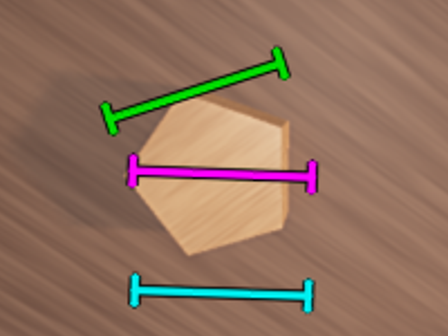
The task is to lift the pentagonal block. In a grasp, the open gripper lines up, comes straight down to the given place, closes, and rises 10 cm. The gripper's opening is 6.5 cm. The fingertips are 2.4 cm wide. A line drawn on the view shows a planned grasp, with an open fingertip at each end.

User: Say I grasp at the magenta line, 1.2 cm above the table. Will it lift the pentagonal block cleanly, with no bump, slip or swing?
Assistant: Yes
